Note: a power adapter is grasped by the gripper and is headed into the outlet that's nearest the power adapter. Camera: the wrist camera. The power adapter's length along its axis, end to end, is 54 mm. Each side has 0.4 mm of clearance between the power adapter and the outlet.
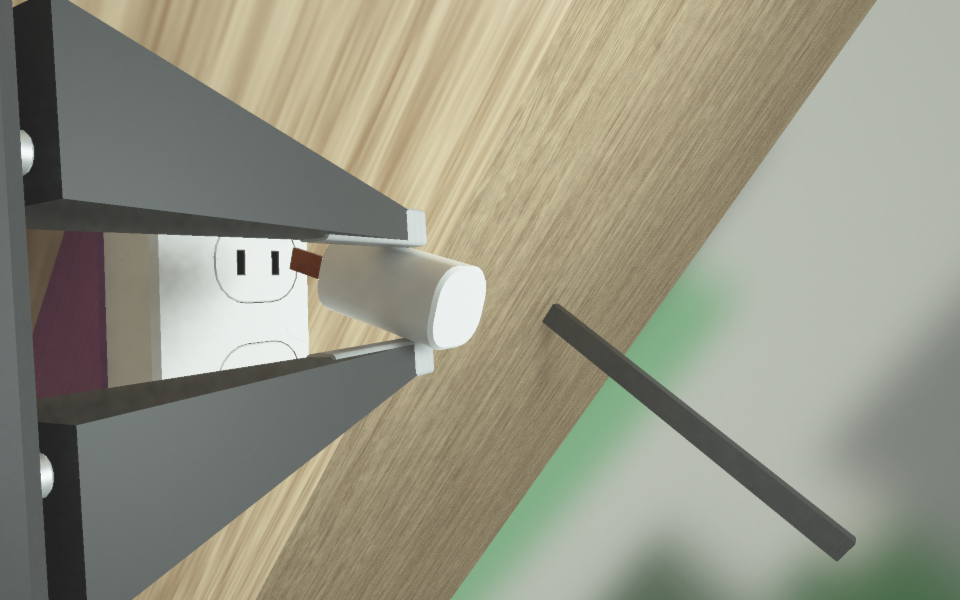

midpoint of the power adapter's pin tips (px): (308, 258)
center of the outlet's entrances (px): (258, 262)
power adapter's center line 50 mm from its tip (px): (449, 304)
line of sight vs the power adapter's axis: 45°
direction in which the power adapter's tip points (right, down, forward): [-0.84, -0.26, 0.48]
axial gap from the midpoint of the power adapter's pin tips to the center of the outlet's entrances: 22.9 mm
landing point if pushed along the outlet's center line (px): (256, 260)
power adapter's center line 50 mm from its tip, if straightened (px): (451, 252)

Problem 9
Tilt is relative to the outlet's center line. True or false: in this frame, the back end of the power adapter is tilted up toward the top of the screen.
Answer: False

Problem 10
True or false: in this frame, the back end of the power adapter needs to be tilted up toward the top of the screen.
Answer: True

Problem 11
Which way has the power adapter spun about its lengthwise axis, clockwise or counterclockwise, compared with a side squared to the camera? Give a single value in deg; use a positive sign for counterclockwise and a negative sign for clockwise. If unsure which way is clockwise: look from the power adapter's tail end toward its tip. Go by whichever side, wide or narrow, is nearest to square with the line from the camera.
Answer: 12
